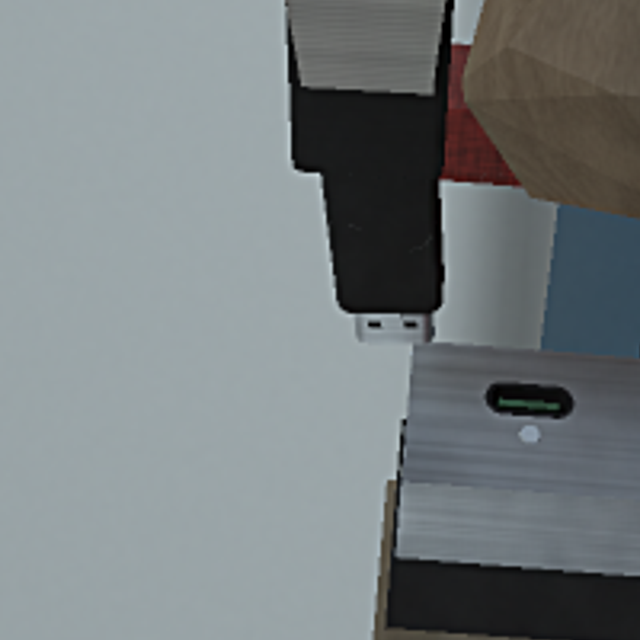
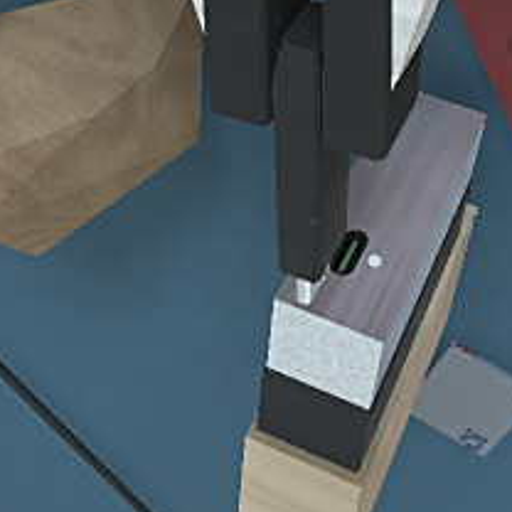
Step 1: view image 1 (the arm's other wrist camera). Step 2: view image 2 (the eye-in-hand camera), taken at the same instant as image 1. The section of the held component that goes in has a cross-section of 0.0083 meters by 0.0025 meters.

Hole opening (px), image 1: [529, 400]
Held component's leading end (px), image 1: [395, 335]
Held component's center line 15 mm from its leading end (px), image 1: [386, 237]
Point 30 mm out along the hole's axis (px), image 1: [565, 224]
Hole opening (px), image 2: [349, 252]
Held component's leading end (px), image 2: [313, 280]
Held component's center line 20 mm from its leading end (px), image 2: [313, 185]
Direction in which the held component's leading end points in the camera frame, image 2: [-0.04, 0.76, 0.65]
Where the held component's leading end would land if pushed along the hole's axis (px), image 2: [307, 324]
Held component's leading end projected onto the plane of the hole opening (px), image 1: [391, 386]
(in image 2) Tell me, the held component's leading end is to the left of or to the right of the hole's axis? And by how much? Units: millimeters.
Left, 5 mm
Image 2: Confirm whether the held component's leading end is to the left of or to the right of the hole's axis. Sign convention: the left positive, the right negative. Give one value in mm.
+5
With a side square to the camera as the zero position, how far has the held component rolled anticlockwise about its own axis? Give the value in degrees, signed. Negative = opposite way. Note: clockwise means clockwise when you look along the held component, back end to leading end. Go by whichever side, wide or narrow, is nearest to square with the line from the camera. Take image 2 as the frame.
-24
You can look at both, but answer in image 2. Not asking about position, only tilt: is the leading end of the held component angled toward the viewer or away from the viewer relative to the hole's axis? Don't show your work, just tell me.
Away
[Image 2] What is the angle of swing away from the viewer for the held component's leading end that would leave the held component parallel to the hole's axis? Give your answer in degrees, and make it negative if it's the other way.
-5
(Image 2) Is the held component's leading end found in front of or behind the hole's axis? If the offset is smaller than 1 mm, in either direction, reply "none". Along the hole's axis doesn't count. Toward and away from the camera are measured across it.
In front
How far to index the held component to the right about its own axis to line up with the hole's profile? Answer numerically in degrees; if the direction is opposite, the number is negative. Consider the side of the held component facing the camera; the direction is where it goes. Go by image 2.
0
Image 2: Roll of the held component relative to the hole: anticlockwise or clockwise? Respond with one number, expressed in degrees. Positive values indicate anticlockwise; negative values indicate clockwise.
0
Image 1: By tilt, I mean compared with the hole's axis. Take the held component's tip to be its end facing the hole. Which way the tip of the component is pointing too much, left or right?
It points too much to the right.
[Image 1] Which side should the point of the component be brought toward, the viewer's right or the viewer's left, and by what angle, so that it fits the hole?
The viewer's left, 6°
